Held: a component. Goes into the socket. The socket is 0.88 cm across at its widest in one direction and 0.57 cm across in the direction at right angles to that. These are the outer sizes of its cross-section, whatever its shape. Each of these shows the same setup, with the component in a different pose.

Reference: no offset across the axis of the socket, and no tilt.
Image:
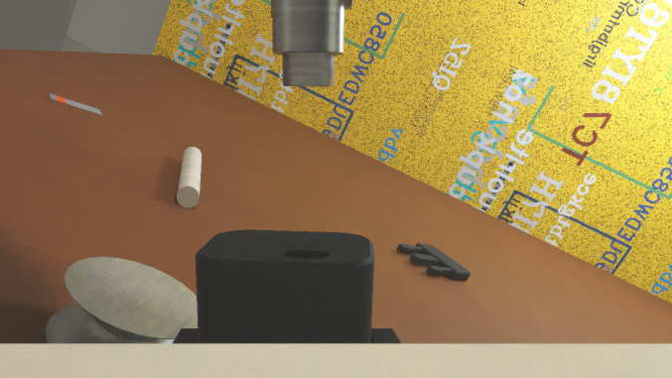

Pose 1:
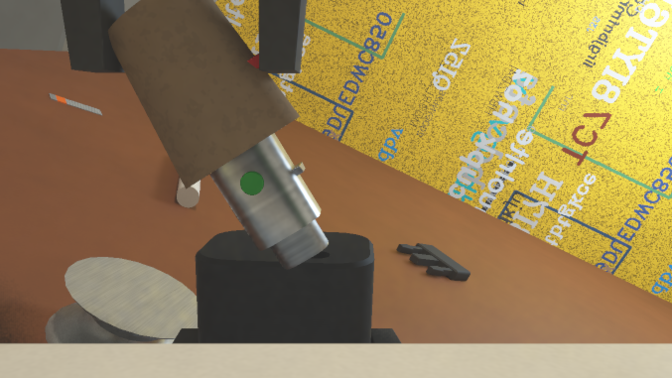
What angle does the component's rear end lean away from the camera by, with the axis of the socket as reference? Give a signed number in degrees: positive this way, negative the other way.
1
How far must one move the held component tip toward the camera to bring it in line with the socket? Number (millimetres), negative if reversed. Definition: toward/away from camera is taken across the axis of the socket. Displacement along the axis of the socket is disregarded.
-10
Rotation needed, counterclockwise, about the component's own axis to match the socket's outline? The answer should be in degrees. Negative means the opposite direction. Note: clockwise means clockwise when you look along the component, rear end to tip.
-1
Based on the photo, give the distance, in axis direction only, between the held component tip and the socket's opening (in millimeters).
2 mm

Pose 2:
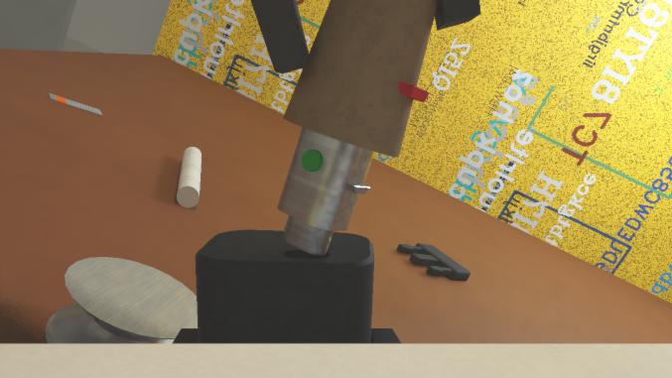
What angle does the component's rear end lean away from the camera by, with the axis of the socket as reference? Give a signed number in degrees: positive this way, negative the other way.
-1
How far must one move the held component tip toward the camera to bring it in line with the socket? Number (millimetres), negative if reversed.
-4
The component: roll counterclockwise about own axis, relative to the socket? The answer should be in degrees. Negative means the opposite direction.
-30
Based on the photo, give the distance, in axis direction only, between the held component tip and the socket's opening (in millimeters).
2 mm

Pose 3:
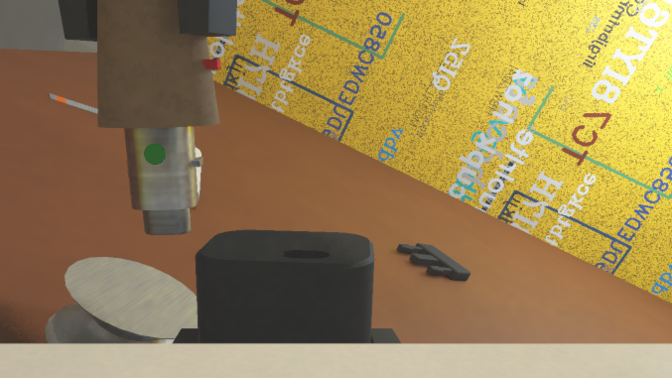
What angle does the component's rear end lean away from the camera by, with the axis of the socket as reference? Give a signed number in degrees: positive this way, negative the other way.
-2
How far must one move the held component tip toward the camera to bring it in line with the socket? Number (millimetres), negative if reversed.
6
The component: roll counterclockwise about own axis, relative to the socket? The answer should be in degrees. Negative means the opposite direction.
7
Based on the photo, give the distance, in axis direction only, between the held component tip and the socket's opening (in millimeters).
3 mm

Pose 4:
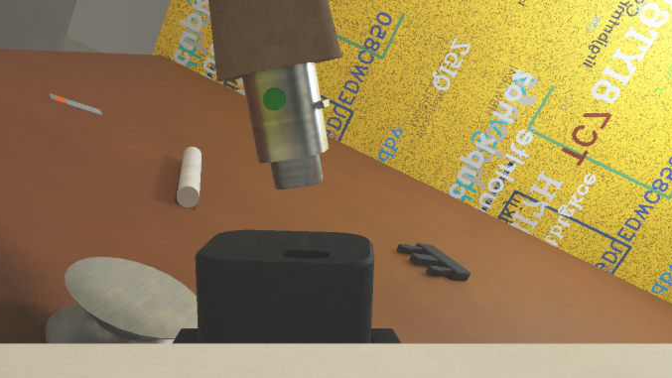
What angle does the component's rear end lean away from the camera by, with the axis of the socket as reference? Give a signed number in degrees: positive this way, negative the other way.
-1
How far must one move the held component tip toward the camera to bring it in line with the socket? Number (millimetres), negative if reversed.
-1
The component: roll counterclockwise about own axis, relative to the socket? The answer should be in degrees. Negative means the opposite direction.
-8
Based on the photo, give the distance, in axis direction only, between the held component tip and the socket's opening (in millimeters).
12 mm

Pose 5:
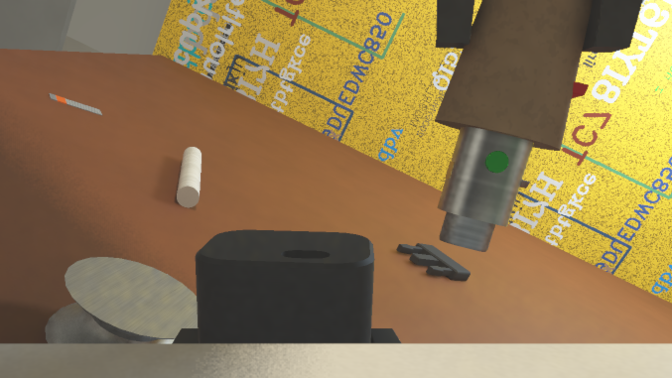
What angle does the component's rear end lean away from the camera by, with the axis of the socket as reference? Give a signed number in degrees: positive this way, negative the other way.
6
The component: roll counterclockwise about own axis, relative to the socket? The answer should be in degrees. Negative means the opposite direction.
1
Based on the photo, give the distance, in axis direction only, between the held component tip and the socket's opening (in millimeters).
2 mm

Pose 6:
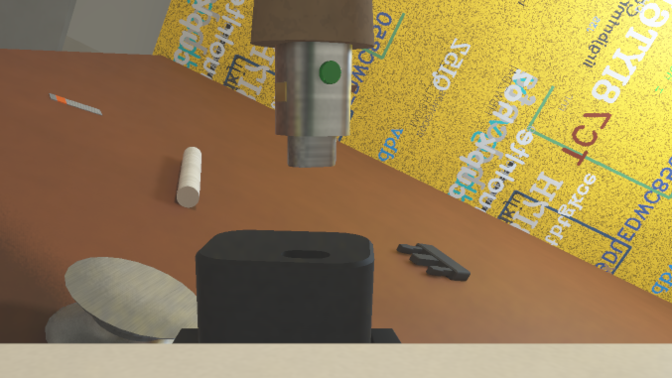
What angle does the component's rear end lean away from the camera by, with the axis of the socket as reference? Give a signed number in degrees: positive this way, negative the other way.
1
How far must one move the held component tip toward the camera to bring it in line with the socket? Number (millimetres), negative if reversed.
-1
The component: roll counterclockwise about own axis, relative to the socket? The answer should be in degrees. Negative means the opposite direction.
32
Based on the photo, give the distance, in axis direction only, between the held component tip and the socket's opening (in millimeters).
16 mm

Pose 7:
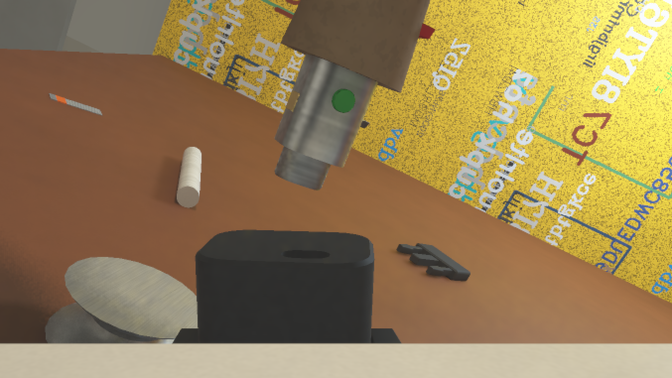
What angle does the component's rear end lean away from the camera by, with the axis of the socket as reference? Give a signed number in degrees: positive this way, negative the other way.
-1
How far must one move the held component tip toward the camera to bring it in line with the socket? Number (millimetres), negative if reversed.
-4
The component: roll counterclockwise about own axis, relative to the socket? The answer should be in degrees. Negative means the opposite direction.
23
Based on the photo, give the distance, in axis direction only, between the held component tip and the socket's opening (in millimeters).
13 mm
